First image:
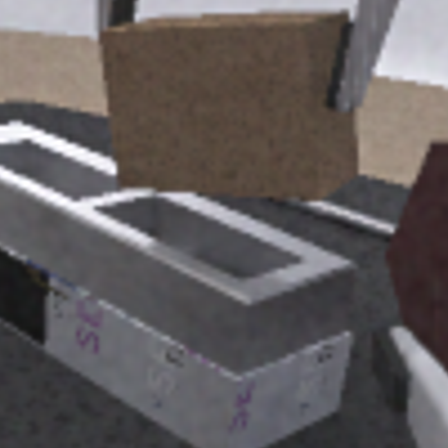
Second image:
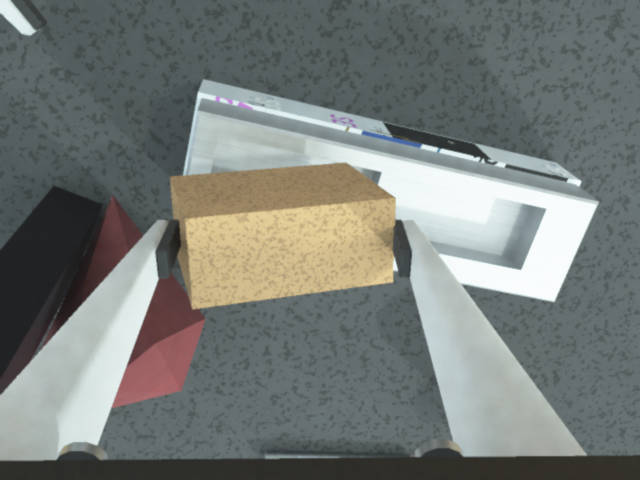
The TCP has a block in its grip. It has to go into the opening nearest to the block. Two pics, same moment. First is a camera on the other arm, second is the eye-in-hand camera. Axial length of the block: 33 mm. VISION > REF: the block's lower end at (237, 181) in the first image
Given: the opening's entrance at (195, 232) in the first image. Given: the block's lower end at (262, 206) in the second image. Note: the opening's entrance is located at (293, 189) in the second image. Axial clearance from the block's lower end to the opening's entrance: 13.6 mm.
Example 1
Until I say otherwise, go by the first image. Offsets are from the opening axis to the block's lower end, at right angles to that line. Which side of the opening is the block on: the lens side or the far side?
the lens side
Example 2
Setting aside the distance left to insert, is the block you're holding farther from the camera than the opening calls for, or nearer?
Nearer
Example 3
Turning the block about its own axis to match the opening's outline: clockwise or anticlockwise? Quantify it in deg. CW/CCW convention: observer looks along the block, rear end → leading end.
Clockwise, 14°
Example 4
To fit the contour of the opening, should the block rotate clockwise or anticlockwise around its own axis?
Clockwise
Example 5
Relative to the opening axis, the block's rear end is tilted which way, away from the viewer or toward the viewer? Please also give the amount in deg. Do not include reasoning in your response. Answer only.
Away, 2°
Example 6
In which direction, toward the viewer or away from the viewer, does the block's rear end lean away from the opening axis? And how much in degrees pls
Away, 2°
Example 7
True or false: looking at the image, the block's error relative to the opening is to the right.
True
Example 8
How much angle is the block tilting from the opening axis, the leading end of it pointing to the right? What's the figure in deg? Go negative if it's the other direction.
12
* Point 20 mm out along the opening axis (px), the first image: (205, 140)
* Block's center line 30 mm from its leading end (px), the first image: (222, 32)
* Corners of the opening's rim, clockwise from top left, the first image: (88, 208), (156, 193), (308, 260), (241, 281)
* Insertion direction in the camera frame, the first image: [-0.10, 0.88, 0.46]
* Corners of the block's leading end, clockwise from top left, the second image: (169, 176), (345, 162), (345, 234), (176, 252)
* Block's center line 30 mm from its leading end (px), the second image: (293, 248)
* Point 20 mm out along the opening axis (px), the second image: (297, 216)
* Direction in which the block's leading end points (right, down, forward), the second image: [-0.29, -0.34, 0.89]
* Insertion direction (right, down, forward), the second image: [-0.09, -0.41, 0.91]
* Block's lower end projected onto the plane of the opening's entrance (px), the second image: (262, 188)
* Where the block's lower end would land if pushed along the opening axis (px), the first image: (229, 244)
